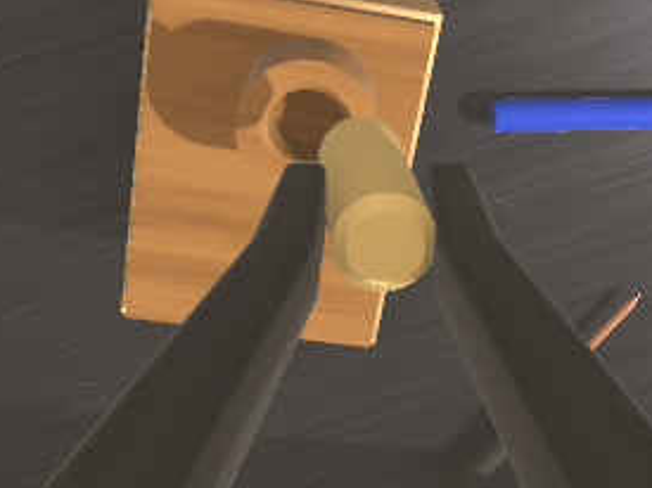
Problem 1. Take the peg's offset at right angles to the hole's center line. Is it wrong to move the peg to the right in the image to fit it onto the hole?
Yes
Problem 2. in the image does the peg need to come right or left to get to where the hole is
left
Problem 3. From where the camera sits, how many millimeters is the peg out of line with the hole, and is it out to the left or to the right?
10.5 mm, to the right
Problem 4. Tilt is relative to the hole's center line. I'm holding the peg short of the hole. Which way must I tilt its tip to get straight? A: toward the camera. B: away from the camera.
A
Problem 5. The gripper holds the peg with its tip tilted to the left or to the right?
The tip is tilted to the left.
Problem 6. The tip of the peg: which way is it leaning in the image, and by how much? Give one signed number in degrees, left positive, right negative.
4°
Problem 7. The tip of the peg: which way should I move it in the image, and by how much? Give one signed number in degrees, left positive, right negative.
-4°
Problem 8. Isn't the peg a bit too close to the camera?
Yes
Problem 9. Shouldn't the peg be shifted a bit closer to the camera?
No
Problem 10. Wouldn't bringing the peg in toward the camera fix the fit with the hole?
No
